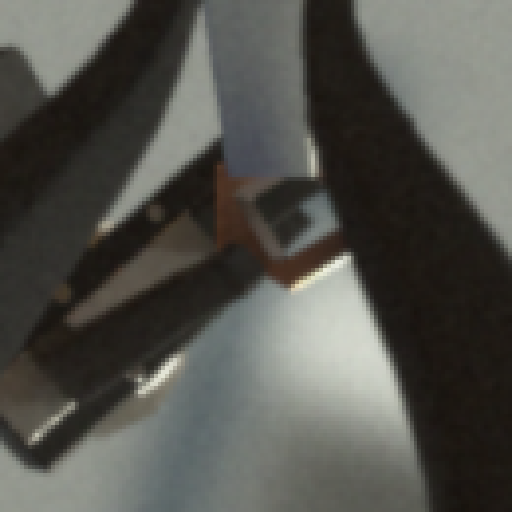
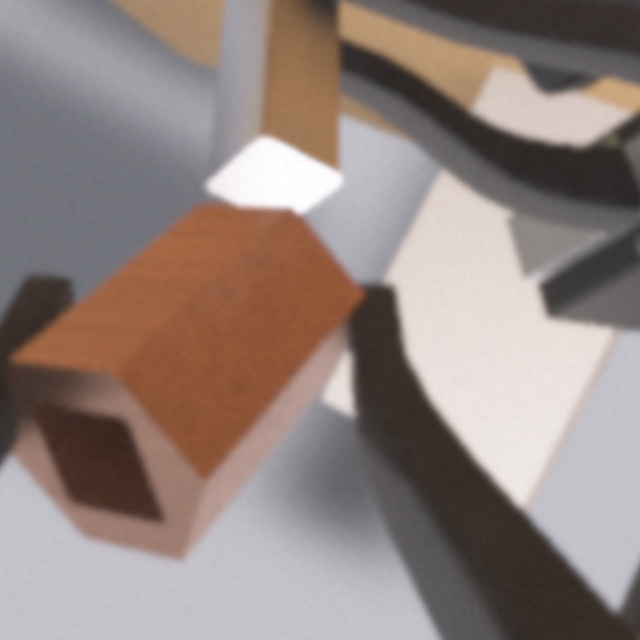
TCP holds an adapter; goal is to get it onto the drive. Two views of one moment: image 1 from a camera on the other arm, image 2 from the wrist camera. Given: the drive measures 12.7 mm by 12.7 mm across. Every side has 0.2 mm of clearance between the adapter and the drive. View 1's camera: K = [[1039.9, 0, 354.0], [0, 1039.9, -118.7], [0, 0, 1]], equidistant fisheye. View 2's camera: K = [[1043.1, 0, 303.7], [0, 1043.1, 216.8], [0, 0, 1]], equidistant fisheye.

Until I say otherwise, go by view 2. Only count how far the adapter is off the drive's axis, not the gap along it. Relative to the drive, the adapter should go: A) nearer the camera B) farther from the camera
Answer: A

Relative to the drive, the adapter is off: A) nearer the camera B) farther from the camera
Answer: B

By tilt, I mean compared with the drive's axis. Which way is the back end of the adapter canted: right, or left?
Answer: It's canted left.

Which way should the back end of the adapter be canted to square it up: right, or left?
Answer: It should be canted right.

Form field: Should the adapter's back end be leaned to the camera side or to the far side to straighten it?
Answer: The back end should be leaned 23.0° to the far side.

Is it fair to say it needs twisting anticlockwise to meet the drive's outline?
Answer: Yes
